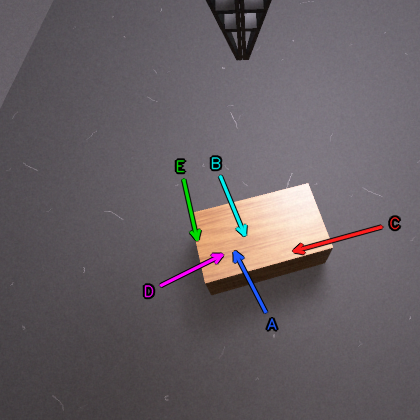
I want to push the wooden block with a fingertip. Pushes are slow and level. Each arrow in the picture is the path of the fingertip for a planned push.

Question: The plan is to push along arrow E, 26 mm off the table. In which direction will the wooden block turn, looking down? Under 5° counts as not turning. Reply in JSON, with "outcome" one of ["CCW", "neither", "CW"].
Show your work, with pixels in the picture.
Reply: The push goes from [183, 180] to [197, 239].
In the picture, it goes mostly down.
The center of mass is at [259, 239].
The push's line passes left of the center of mass.
Pushing down, left of the center of mass, turns it counterclockwise.
Answer: {"outcome": "CCW"}
